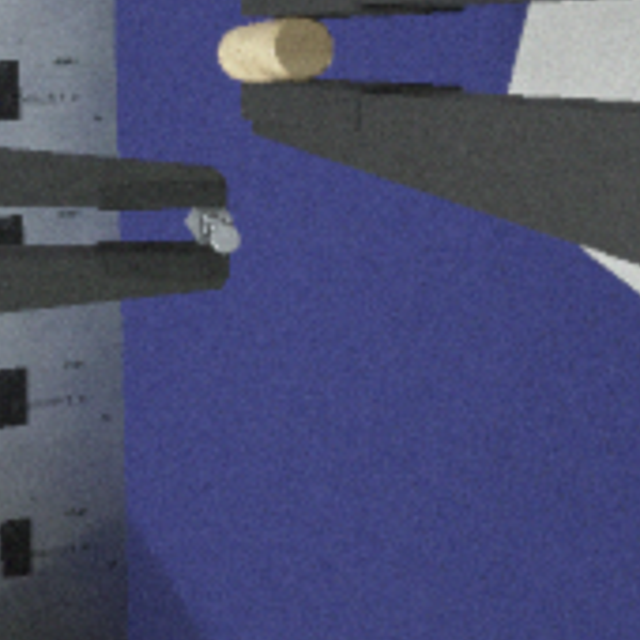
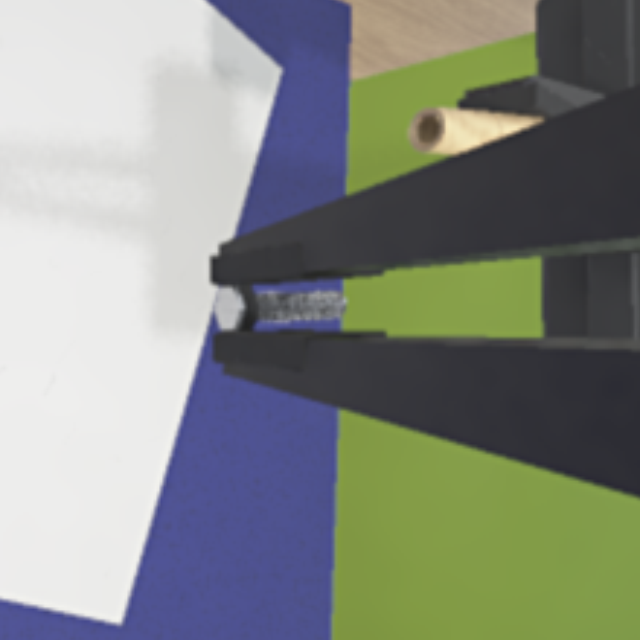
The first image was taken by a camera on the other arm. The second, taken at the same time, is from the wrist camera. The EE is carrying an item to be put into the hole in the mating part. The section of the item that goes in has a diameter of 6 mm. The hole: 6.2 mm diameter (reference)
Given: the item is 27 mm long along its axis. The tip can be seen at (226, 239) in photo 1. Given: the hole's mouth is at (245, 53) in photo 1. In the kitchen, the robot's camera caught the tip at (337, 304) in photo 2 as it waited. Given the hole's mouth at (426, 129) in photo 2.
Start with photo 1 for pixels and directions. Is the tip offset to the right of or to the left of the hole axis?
right

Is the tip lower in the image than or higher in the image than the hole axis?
lower

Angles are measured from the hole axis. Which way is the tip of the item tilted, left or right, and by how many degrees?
Left, 3 degrees

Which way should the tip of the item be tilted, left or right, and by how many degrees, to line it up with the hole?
Right, 3 degrees
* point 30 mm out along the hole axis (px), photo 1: (213, 56)
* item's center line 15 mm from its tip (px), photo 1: (215, 228)
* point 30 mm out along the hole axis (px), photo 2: (321, 120)
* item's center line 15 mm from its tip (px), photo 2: (277, 306)
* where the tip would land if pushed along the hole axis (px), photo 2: (427, 301)
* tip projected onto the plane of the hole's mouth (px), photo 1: (256, 263)
